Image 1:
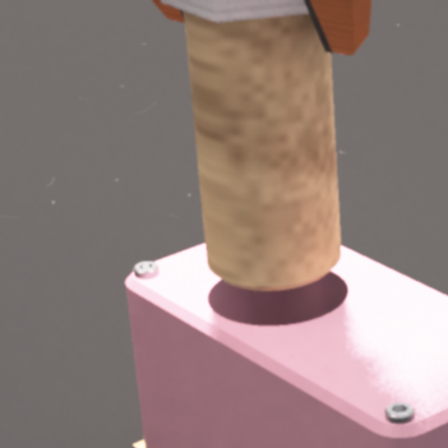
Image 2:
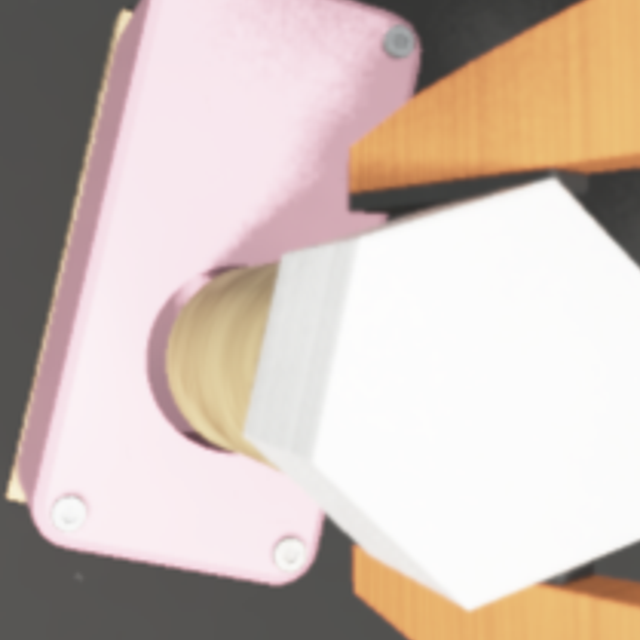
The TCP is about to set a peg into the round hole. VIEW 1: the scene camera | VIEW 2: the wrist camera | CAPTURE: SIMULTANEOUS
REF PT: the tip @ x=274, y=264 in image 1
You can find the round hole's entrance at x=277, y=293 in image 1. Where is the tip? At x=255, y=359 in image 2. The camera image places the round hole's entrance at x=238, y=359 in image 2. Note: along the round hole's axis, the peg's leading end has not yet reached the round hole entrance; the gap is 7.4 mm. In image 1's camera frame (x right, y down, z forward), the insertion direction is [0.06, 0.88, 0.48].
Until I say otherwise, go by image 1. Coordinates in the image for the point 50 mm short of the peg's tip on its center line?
x=258, y=42

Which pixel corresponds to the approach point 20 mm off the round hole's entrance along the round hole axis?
x=271, y=209

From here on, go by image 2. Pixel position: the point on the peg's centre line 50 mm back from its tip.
x=372, y=373

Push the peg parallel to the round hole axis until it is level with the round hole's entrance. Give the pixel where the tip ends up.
x=243, y=357

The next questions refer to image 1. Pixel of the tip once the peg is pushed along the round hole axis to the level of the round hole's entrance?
x=276, y=295

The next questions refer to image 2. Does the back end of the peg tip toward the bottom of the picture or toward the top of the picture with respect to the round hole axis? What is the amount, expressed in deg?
0°
